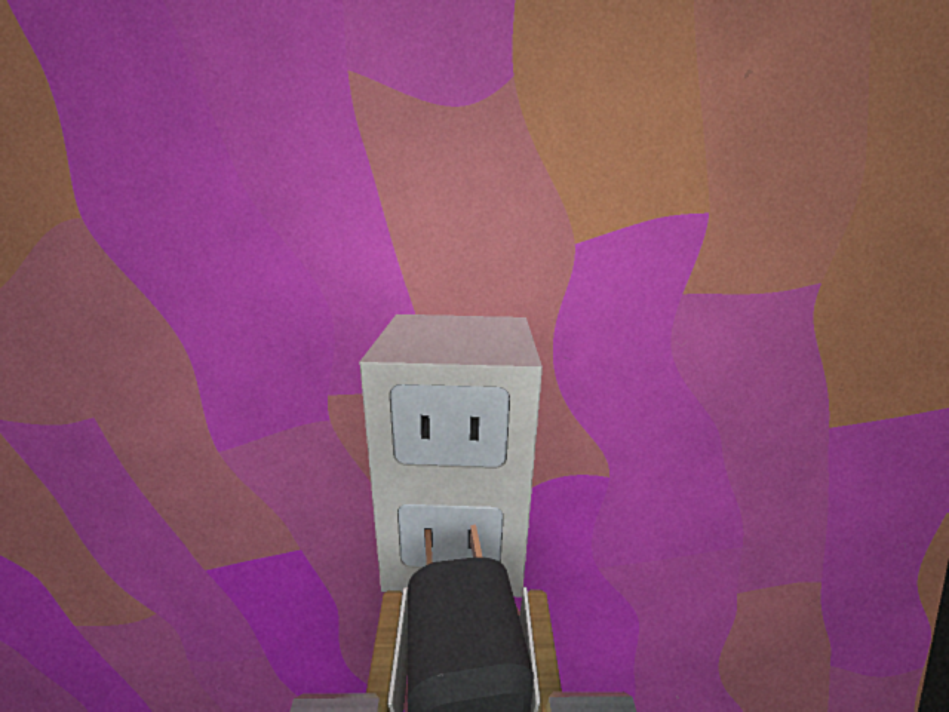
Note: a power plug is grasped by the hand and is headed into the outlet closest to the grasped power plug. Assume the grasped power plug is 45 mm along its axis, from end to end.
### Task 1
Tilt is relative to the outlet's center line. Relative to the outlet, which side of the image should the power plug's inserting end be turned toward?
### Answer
Right
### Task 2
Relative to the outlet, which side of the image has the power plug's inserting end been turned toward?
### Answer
Left
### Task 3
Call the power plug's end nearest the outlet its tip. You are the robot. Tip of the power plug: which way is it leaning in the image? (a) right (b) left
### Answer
b
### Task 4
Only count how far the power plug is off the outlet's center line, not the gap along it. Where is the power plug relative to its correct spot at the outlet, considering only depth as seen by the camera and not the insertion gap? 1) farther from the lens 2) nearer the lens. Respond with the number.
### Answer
2
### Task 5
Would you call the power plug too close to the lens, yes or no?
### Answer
Yes
